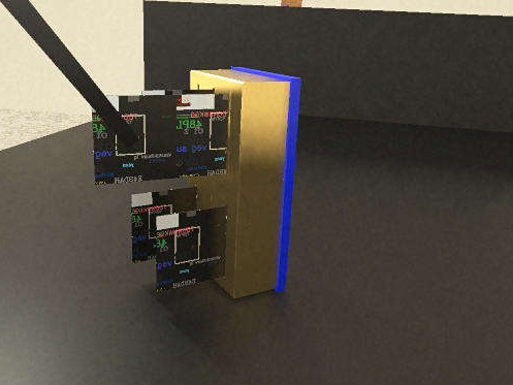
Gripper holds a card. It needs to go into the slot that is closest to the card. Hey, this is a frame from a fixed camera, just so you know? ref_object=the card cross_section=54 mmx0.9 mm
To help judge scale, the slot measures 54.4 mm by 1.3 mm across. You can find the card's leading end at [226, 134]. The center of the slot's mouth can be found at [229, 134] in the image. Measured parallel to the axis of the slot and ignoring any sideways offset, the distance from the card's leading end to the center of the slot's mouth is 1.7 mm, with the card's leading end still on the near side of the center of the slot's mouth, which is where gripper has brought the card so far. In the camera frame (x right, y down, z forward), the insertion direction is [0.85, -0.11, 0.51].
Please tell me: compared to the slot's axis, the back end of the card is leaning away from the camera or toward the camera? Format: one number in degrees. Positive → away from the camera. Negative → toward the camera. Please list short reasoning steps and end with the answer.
If it were straight, the card would be seen about 62° from end-on
It's seen about 68° from end-on
Its back end leans 68 - 62 = 6° away from the camera, so its tip points toward the camera
So: 6
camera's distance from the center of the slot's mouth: 34.9 cm
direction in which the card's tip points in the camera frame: [0.91, -0.08, 0.41]
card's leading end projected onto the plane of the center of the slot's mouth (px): [229, 134]
